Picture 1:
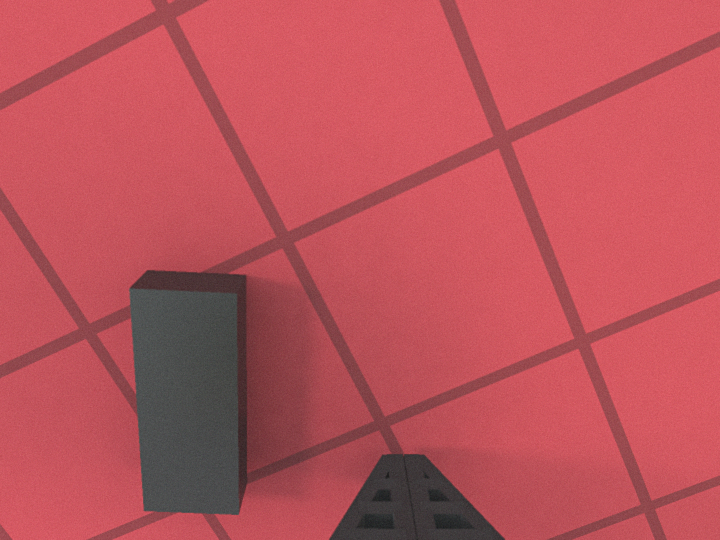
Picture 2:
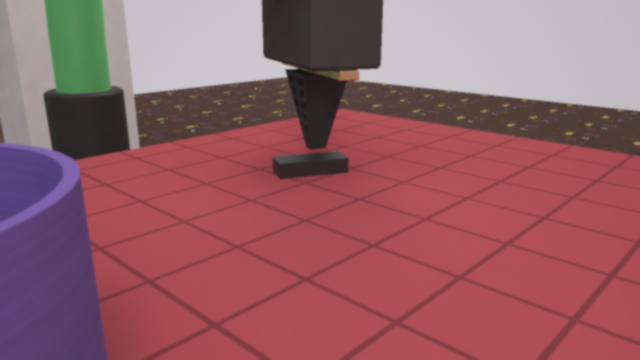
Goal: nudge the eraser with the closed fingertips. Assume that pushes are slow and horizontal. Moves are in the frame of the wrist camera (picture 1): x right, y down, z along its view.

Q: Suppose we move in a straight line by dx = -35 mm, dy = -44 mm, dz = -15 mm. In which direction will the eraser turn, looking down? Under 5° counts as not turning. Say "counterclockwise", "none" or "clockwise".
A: counterclockwise

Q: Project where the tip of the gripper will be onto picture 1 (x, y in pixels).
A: (226, 278)
